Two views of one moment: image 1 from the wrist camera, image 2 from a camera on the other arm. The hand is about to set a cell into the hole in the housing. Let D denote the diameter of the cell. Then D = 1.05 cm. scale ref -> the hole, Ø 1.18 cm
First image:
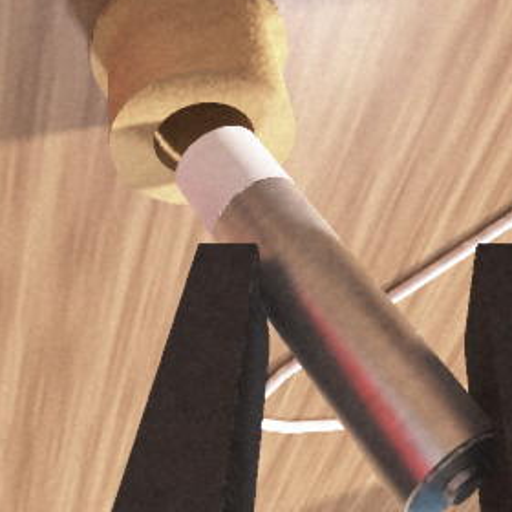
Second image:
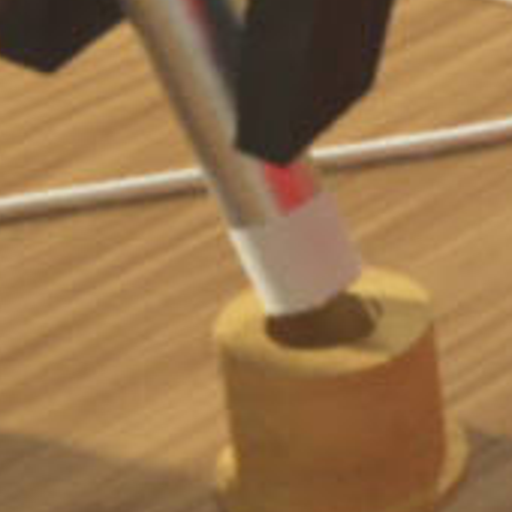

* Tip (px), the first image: (215, 161)
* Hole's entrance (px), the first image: (204, 140)
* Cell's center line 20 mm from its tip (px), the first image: (306, 280)
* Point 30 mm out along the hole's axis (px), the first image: (238, 364)
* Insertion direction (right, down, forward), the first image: [-0.25, -0.62, 0.75]
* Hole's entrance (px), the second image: (323, 320)
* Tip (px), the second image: (317, 291)
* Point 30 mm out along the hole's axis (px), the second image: (285, 48)
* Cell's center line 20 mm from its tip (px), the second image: (232, 112)
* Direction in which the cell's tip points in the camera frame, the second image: [0.35, 0.88, 0.31]
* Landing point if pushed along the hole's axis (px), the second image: (320, 314)
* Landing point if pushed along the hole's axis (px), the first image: (213, 145)

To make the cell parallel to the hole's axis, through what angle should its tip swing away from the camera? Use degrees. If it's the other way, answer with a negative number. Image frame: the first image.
+0.9

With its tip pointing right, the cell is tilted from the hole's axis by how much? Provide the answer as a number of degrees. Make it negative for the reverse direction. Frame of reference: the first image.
-20.4

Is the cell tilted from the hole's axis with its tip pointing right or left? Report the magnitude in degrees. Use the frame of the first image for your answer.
Left, 20.4°

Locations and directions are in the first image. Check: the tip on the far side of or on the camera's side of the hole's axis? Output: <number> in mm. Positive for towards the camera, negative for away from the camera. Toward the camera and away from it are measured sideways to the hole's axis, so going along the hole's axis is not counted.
-1.0

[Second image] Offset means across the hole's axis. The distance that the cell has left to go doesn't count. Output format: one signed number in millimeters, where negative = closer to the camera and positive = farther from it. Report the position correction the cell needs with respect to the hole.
-1.3

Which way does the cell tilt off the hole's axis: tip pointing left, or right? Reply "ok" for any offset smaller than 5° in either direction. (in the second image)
Right
